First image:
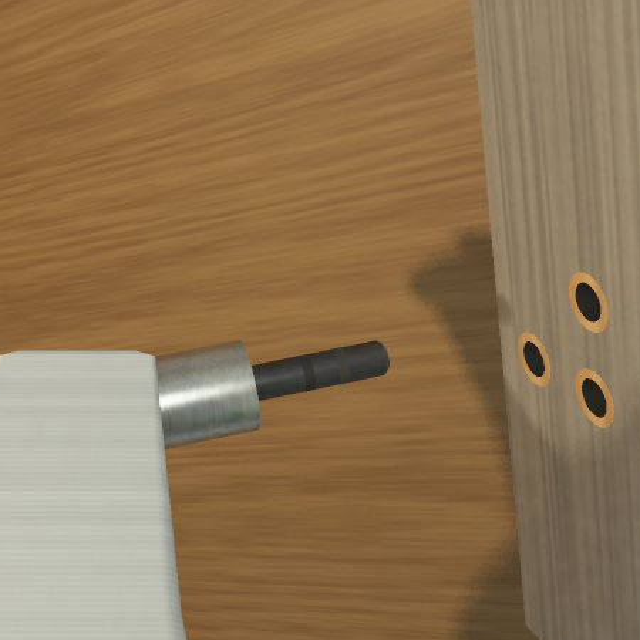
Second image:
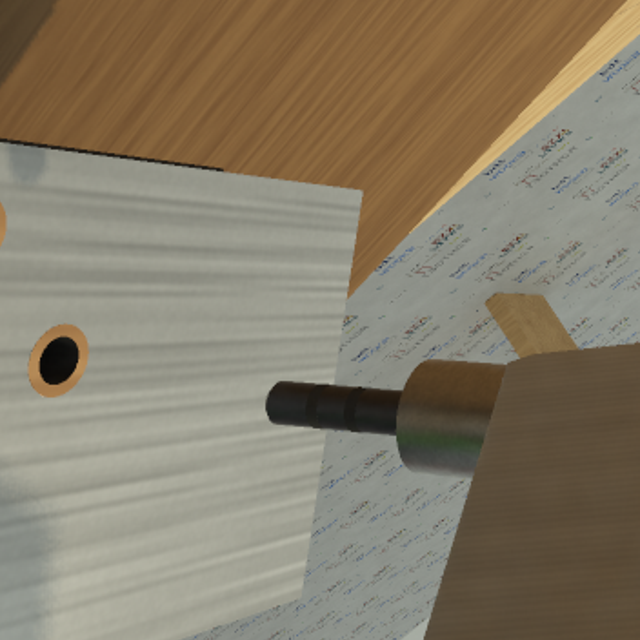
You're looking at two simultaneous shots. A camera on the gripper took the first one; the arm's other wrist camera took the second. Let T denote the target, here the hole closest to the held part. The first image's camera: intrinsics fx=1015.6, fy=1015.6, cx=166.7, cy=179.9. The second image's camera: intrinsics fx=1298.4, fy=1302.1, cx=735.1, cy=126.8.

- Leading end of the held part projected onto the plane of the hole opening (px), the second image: [59, 359]
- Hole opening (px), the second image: [58, 360]
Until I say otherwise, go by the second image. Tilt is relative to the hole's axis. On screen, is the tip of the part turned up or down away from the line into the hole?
down
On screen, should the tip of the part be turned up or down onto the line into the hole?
up
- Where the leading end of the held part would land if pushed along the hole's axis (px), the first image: [587, 301]
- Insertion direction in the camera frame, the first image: [0.96, -0.21, 0.19]
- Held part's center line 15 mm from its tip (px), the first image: [238, 386]
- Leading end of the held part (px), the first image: [385, 356]
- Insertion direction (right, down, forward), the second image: [-0.94, -0.09, 0.33]
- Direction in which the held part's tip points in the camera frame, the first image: [0.98, -0.17, 0.12]
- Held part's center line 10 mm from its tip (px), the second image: [381, 411]
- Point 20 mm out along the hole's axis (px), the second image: [245, 397]
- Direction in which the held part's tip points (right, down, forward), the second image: [-0.95, -0.01, 0.30]
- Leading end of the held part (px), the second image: [274, 402]
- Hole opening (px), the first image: [588, 302]
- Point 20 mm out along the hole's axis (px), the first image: [411, 350]
